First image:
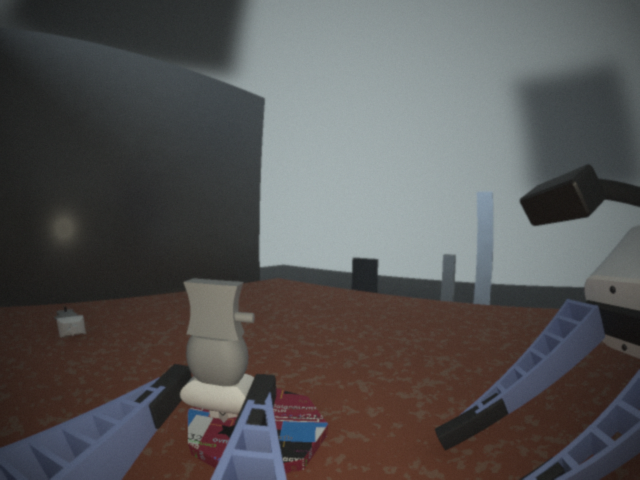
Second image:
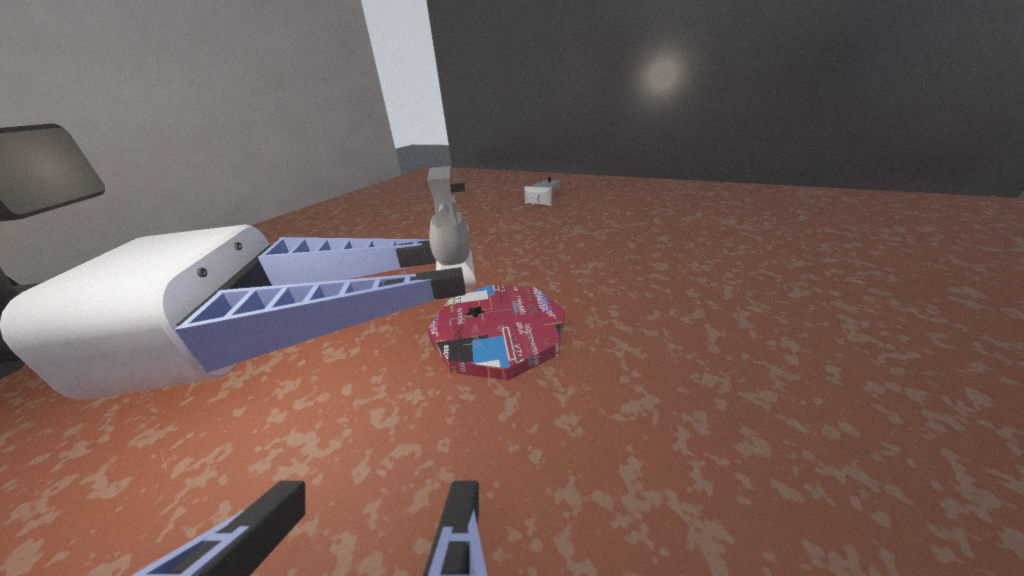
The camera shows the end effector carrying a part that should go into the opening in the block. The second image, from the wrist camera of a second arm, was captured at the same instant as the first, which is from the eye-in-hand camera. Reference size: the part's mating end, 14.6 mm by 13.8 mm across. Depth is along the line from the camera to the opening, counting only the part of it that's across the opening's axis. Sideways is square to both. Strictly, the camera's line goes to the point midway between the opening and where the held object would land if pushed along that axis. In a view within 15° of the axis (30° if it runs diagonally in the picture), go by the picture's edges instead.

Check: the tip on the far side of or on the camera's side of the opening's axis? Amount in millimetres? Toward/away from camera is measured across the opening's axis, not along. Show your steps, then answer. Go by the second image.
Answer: The second image: tip at [458, 290], opening at [475, 311]
The first image: tip at [223, 414], opening at [229, 430]
Let g be the gap along the axis, d the offset away from the second image's camera, and s the offset to the right in the second image
s ≈ -8.5 mm
In the second image it looks 15.1 mm out along the axis: 0.82 g + 0.57 d + 0.01 s = 15.1
In the first image it looks -1.7 mm across the axis (right is positive): -0.95 d + 0.32 s = -1.7
Solving: g = 19.3 mm, d = -1.1 mm
Final answer: Camera's side, 1.1 mm

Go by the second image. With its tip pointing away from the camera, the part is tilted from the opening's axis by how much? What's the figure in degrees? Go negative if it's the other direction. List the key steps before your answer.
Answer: Tip at [458, 290]
50 mm back along its center line: [446, 216]
If it were straight, that would be at [445, 216]
The difference has a component of 0.5 px towards the camera
At about 0.56 px/mm, that's 0.5 / 0.56 = 0.9 mm
Its top leans asin(0.9 / 50) = 1° that way, so its tip points away from the camera
Final answer: 1
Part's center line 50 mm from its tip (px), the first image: [215, 331]
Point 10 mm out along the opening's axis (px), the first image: [227, 418]
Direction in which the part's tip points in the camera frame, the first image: [-0.03, 1.00, -0.01]
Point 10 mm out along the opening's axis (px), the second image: [473, 299]
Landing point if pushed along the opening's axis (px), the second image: [462, 314]
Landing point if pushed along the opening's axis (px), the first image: [228, 439]
